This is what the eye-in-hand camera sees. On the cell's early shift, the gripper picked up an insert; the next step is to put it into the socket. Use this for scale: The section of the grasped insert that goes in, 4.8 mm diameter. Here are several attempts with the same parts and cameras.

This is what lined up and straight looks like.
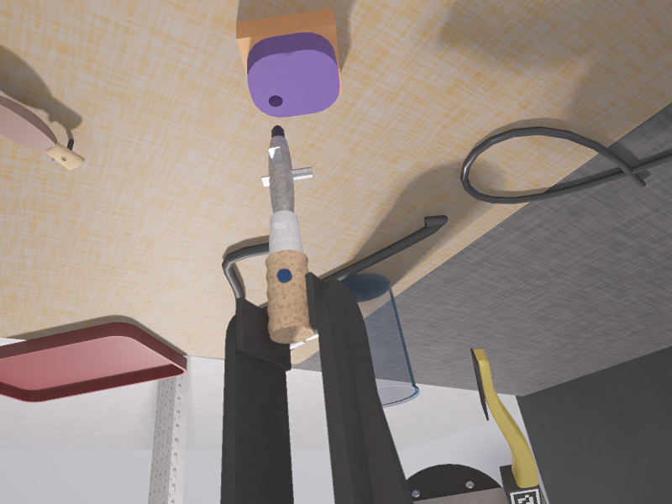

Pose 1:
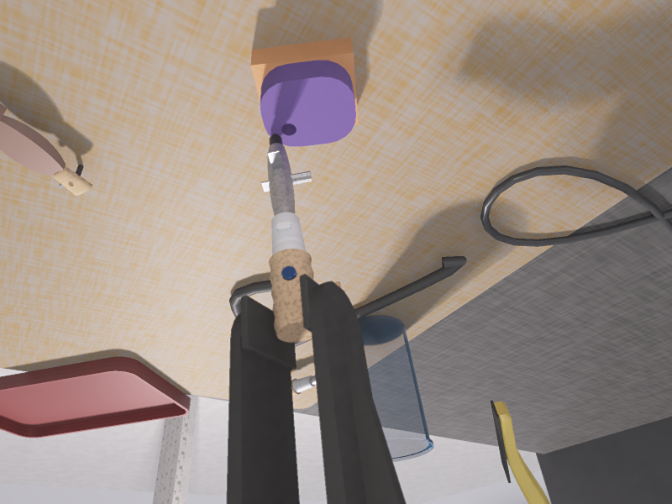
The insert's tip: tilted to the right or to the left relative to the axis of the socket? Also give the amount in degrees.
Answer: 5° left

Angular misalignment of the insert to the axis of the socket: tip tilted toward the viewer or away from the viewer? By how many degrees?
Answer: 1° toward

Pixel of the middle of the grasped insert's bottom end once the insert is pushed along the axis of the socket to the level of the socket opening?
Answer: x=275, y=136

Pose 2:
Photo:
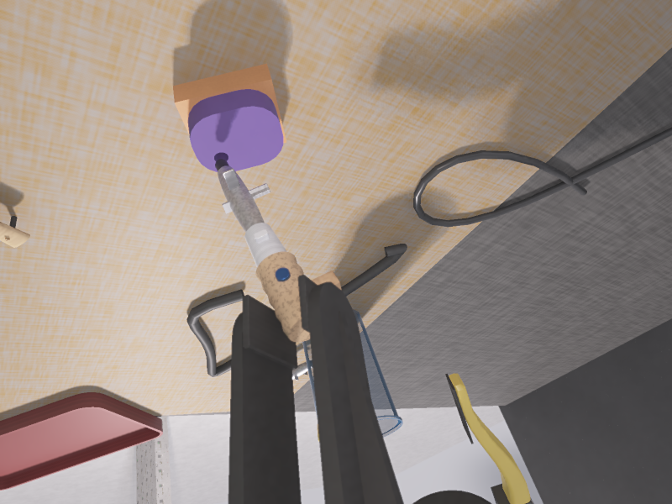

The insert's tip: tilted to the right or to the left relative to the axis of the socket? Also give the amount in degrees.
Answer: 11° left

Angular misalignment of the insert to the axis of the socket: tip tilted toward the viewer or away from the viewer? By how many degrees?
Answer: 6° away

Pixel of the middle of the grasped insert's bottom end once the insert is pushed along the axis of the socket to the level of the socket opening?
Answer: x=218, y=153

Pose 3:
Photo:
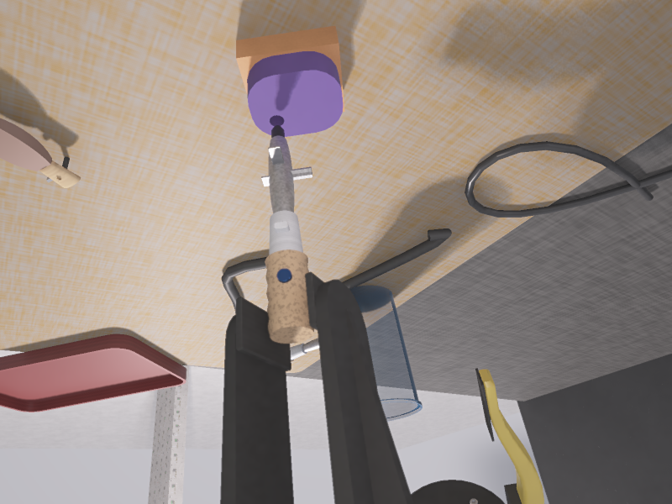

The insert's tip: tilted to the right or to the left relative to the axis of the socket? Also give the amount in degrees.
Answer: 0°

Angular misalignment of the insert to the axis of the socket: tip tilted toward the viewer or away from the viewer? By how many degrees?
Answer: 0°

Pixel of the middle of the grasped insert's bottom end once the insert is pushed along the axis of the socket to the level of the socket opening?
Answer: x=277, y=120

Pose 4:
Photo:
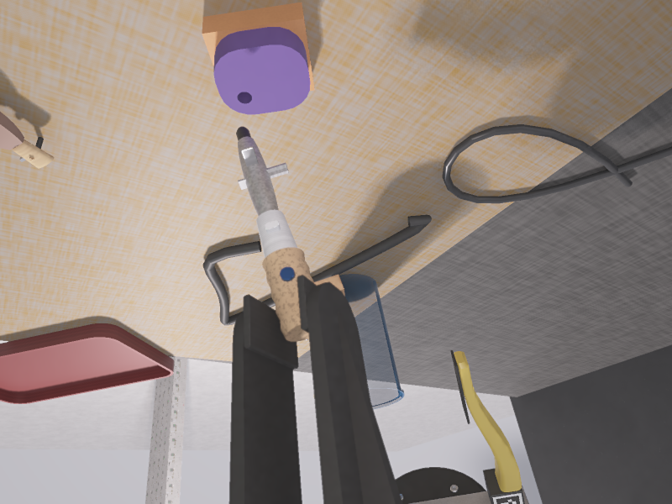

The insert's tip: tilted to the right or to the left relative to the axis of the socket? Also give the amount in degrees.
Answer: 12° left

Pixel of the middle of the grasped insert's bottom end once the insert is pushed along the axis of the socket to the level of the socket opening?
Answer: x=241, y=101

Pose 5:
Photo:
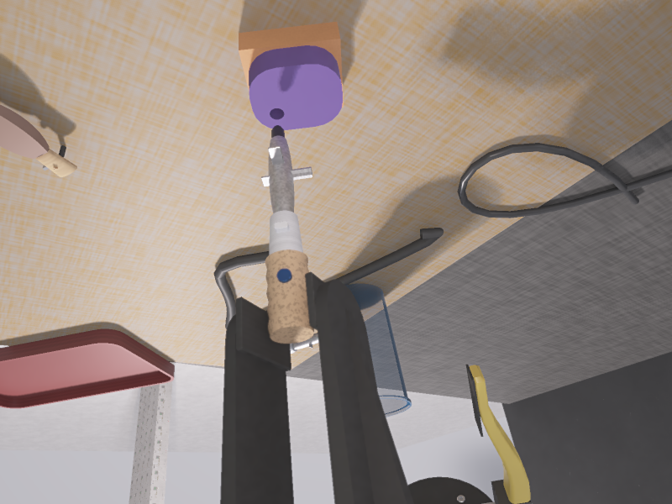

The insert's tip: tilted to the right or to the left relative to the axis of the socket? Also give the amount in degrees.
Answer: 0°

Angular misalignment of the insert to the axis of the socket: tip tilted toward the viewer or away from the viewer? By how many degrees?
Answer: 0°

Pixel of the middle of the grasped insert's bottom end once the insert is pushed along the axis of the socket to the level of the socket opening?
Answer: x=276, y=113

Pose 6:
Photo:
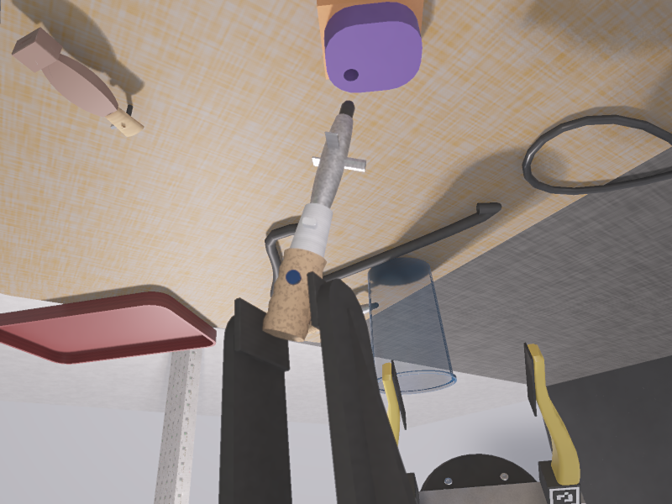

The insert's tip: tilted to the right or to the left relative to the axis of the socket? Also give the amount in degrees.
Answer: 17° right

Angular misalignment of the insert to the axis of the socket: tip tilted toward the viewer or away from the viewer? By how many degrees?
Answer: 7° toward

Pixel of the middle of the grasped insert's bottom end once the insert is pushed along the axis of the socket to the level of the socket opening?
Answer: x=345, y=67

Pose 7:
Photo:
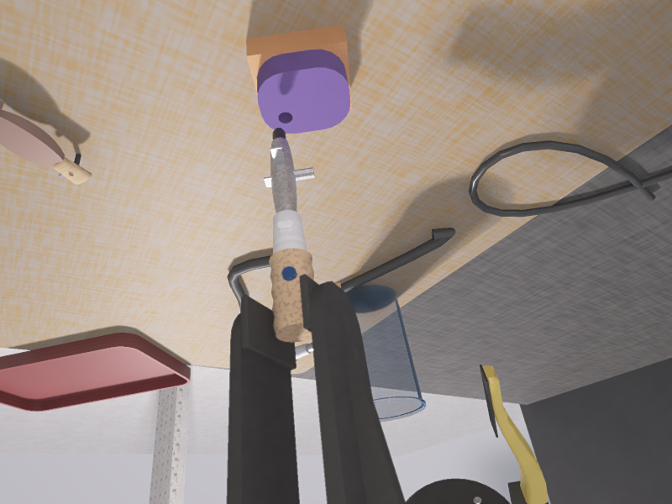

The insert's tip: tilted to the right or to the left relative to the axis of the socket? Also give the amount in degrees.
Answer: 1° left

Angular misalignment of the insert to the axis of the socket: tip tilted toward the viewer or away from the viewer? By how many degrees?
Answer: 1° away

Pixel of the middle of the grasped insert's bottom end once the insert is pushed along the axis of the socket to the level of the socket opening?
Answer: x=277, y=116
